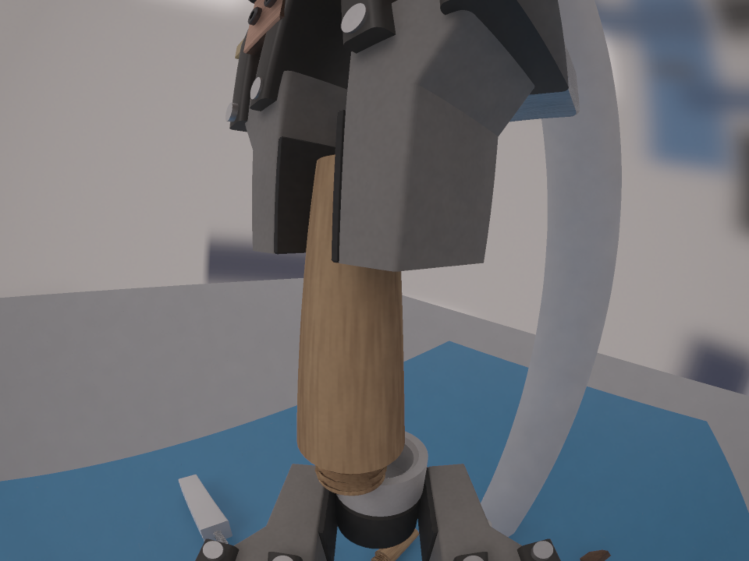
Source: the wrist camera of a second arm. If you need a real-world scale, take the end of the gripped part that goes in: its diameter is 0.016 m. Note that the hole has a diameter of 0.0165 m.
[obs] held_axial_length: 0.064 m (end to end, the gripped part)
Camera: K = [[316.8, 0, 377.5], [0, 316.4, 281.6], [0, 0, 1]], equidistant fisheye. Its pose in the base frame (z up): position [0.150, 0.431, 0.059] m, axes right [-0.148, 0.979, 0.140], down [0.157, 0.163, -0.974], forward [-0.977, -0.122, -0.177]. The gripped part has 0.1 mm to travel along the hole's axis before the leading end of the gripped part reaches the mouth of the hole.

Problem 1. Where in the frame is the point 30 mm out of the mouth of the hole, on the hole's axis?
[386, 340]
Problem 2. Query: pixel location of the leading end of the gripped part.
[351, 473]
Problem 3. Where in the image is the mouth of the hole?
[380, 452]
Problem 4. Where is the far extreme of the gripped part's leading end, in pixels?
[352, 453]
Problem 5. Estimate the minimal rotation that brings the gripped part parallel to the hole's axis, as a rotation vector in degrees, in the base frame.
[0, 0, 0]
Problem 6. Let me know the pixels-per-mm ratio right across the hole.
4.1
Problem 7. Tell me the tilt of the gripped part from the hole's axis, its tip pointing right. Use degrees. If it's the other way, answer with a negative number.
0
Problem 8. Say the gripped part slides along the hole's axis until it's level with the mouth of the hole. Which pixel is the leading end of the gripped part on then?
[351, 473]
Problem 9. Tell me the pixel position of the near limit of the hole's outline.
[381, 475]
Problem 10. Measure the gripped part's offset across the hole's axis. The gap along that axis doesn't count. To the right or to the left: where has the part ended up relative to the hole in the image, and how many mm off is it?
To the left, 6.8 mm
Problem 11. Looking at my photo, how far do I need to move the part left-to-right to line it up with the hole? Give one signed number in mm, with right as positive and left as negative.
+6.8 mm
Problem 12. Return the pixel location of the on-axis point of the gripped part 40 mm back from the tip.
[352, 300]
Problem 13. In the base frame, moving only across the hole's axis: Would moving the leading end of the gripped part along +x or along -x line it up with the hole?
-x
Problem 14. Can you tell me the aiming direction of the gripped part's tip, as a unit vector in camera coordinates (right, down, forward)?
[-0.04, 0.99, 0.16]
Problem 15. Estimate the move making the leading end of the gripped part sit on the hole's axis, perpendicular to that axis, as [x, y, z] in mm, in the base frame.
[-9.0, 5.4, 0.5]
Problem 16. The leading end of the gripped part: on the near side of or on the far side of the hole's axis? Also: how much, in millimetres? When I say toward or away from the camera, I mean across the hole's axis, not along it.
Near side, 8.0 mm
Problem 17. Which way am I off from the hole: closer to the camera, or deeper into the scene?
Closer to the camera.
